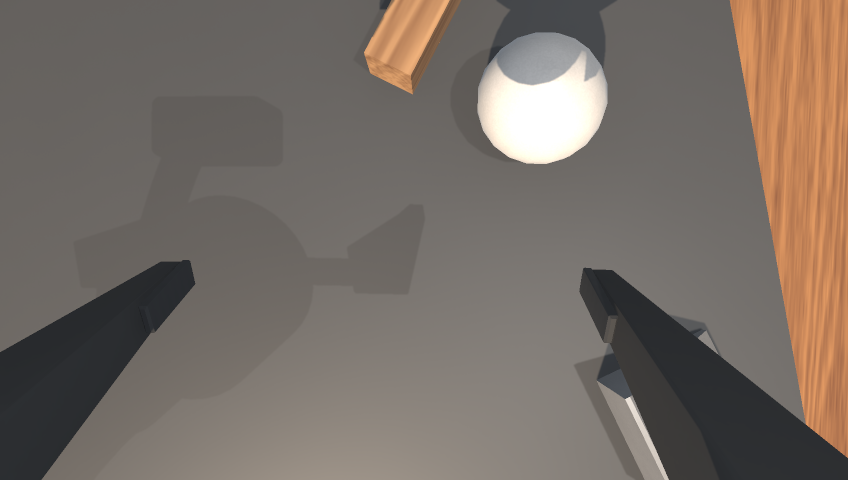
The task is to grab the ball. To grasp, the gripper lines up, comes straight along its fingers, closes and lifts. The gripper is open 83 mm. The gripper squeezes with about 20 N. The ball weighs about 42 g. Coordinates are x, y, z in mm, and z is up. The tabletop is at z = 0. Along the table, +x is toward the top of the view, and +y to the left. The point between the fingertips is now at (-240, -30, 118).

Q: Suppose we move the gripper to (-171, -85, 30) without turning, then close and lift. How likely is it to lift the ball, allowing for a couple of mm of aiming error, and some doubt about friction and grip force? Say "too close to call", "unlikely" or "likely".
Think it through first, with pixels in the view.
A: Open fingertips: (440, 98) and (649, 100)
Their height above the table: 30 mm
Way in: clear.
The fingers overlap it by 21 mm from their tips.
Width at the pads: 49 mm
Once gripped, the pads press on it about 10° from head-on.
Weight: about 42 g
Center of mass: (540, 100)
The pads can hold that.
Answer: likely

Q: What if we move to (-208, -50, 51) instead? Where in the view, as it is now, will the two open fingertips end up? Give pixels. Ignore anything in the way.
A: (344, 178) and (580, 182)

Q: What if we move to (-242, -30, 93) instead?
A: (238, 277) and (552, 283)
